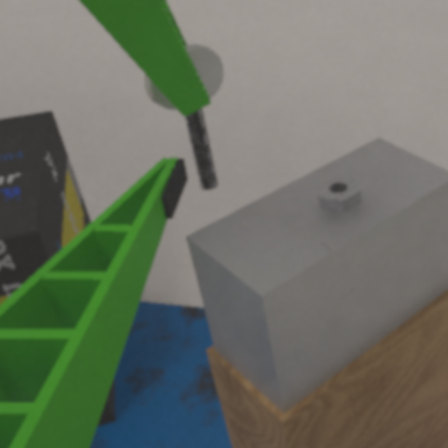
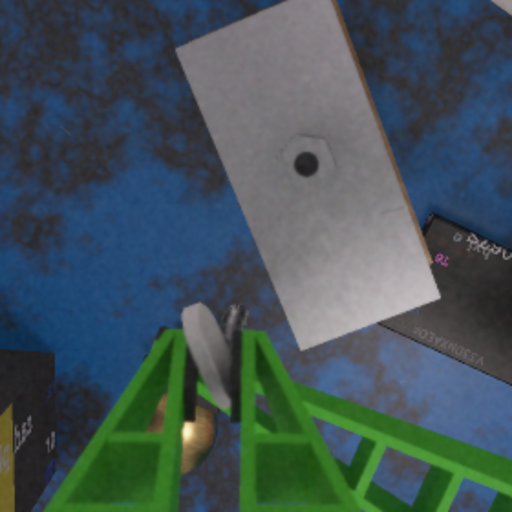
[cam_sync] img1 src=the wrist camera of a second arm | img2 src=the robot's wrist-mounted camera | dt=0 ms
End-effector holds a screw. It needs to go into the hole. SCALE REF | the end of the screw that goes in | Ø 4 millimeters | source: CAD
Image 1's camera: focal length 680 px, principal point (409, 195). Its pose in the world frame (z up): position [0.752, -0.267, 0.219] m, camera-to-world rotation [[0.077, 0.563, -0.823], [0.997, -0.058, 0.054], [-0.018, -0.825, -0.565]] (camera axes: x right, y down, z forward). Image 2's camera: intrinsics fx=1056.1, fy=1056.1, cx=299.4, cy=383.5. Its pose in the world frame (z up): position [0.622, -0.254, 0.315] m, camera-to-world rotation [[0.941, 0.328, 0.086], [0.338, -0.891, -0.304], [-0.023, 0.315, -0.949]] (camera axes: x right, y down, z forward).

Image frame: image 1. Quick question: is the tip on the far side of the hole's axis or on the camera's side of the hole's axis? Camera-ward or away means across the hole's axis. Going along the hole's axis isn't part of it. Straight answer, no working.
far side
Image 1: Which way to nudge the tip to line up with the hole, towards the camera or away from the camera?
towards
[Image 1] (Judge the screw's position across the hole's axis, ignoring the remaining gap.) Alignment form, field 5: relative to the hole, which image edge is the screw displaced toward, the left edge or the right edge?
Left edge
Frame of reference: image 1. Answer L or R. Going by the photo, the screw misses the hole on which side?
L
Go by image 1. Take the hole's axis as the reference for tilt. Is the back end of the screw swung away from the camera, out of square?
Yes
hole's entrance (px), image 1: (338, 187)
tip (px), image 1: (209, 186)
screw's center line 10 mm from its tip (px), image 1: (200, 145)
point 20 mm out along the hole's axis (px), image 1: (330, 105)
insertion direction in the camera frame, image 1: [0.02, 0.82, 0.57]
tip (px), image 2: (237, 314)
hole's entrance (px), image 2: (306, 164)
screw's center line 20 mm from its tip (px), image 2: (218, 346)
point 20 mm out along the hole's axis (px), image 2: (304, 180)
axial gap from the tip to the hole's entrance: 0.07 cm
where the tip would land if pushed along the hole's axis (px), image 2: (238, 313)
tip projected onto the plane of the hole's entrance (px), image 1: (210, 189)
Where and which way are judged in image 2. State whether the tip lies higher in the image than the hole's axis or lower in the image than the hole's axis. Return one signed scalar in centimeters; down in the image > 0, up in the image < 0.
2.58
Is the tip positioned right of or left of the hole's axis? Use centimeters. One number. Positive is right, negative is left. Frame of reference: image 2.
-1.19
